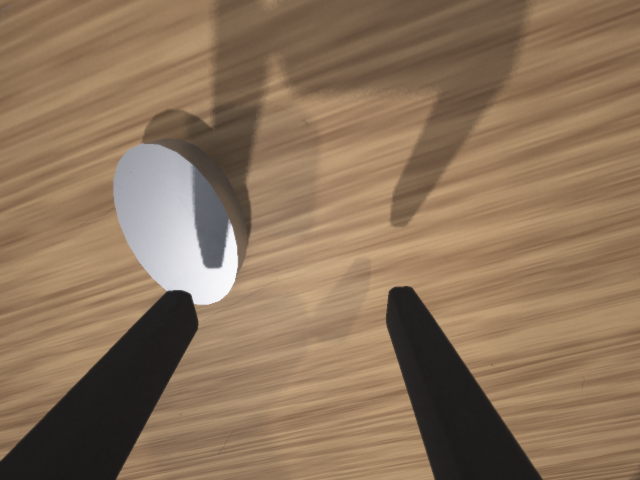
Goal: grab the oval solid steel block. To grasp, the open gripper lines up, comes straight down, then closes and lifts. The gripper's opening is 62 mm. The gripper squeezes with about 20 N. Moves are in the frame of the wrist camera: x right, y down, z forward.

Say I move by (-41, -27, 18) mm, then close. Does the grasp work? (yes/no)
yes

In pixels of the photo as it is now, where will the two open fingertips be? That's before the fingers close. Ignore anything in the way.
(111, 228) and (271, 225)

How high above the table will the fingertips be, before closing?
7 mm

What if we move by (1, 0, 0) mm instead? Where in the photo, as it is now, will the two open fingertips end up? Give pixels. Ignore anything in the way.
(199, 309) and (390, 305)

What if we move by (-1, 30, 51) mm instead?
(238, 342) and (361, 340)

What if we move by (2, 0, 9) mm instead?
(213, 302) and (388, 299)

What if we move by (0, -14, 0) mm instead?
(195, 264) and (387, 261)

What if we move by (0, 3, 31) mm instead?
(227, 297) and (369, 295)

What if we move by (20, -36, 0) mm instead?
(255, 196) and (447, 192)
